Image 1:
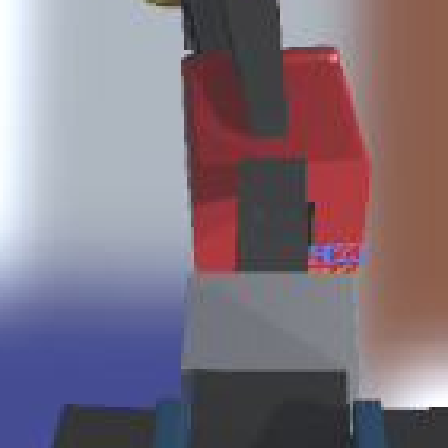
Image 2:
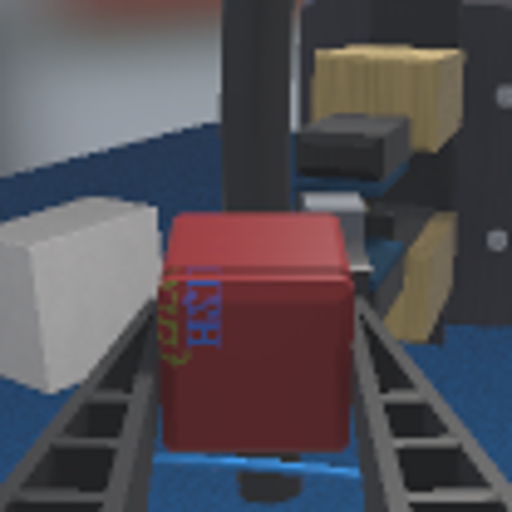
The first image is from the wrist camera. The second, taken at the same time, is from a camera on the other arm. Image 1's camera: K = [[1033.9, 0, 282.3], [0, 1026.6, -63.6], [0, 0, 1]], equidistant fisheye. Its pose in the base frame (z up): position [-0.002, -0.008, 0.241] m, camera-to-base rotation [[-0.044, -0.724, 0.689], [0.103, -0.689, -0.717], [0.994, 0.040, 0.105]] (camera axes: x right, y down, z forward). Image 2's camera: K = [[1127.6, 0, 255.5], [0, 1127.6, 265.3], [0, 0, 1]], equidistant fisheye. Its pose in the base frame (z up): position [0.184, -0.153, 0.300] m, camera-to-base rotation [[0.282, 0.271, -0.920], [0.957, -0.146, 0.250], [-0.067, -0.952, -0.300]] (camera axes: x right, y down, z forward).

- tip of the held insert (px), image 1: (272, 178)
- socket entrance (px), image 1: (280, 227)
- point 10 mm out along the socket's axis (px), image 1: (291, 290)
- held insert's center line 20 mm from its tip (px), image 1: (271, 318)
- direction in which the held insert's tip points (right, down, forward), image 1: [0.00, -0.49, 0.87]
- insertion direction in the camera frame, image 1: [-0.13, -0.50, 0.86]
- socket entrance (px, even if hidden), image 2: (255, 292)
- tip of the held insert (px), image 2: (342, 293)
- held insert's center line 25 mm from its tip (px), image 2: (331, 250)
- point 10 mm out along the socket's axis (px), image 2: (255, 264)
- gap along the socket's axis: 3.0 mm
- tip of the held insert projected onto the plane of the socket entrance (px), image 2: (344, 302)
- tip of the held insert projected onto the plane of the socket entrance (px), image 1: (269, 160)
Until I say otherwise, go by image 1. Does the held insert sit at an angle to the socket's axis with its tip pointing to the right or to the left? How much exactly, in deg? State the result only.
7 degrees right
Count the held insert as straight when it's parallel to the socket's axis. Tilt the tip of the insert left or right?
Left
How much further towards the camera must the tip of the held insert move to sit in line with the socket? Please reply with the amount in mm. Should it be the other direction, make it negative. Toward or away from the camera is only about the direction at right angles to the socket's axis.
-11.2
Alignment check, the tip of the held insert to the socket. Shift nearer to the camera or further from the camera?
further
